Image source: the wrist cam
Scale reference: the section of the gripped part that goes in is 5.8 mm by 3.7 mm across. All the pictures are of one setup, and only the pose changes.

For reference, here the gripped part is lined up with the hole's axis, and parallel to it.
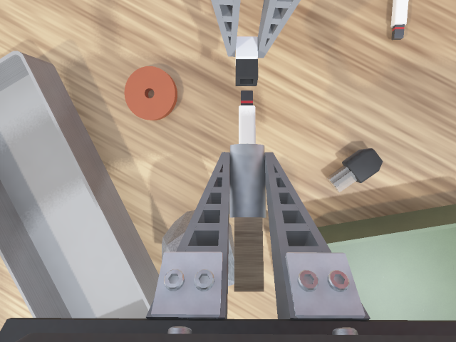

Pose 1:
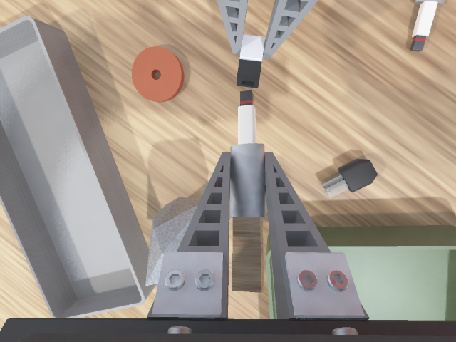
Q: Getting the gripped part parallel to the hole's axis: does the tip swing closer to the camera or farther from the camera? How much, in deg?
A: 6 deg closer
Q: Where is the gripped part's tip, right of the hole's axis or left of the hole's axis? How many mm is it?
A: 0 mm
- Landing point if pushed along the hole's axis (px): x=247, y=83
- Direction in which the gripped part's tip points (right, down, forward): [0.00, -0.97, 0.24]

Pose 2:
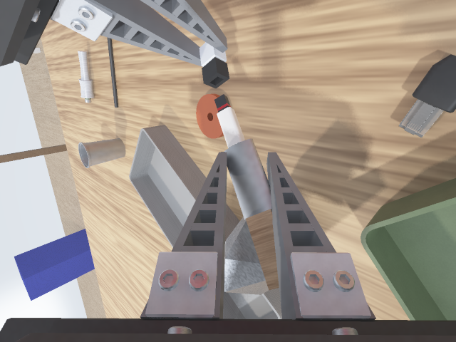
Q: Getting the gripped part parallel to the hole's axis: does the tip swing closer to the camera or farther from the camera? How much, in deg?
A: 3 deg closer
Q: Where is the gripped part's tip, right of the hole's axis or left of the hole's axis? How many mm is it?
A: 1 mm right
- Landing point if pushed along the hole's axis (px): x=217, y=77
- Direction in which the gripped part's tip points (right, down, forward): [-0.30, -0.90, 0.31]

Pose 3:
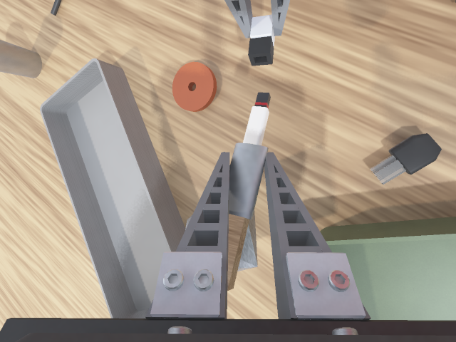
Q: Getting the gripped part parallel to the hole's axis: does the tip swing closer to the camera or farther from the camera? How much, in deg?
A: 0 deg
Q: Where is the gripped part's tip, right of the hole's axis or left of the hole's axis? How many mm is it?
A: 3 mm right
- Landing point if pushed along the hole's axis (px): x=267, y=63
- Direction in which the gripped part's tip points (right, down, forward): [0.25, -0.94, 0.24]

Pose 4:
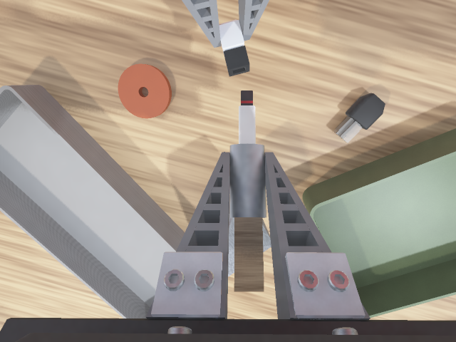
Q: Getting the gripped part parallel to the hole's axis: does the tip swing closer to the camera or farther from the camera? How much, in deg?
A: 13 deg closer
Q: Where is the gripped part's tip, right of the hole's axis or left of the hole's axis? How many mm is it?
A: 1 mm right
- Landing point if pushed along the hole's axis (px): x=240, y=69
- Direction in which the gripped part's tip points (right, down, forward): [0.00, -0.97, 0.24]

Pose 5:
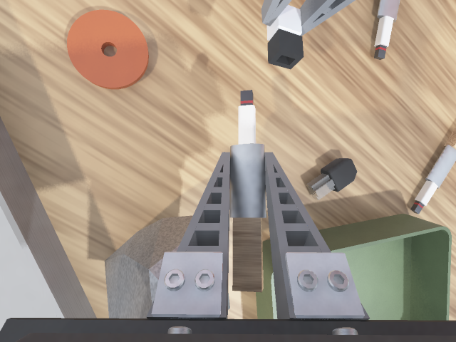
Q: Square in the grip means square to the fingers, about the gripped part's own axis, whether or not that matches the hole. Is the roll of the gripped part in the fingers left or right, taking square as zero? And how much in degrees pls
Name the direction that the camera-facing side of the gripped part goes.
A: 11 deg left
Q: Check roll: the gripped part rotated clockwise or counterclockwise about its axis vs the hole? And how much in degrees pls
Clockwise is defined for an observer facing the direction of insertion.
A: 33 deg counterclockwise
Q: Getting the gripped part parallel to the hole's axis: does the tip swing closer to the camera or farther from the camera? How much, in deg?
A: 1 deg farther
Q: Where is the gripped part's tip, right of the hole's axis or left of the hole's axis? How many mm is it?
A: 17 mm left
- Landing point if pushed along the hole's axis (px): x=246, y=91
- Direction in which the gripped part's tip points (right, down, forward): [0.01, -0.97, 0.23]

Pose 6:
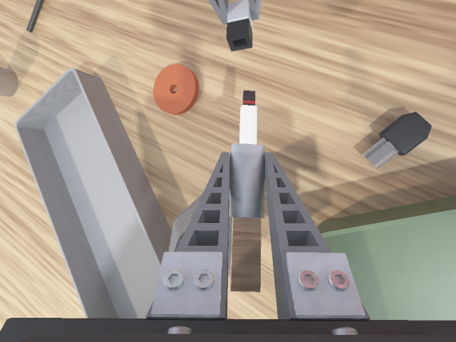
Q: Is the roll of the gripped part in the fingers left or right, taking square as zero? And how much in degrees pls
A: 4 deg right
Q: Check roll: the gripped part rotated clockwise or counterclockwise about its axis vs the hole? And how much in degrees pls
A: 19 deg clockwise
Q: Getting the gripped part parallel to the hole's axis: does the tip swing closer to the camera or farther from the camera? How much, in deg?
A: 6 deg farther
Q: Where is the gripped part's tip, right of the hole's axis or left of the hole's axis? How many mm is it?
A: 5 mm right
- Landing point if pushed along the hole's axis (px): x=249, y=57
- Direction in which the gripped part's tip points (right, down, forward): [0.04, -0.97, 0.24]

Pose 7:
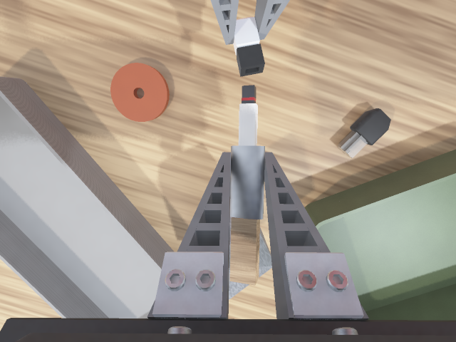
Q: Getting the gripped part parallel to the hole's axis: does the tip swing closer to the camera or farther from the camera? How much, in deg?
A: 4 deg farther
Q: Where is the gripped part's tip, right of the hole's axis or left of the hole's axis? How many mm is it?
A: 3 mm left
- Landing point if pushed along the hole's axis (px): x=246, y=72
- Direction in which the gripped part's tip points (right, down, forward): [0.02, -1.00, 0.00]
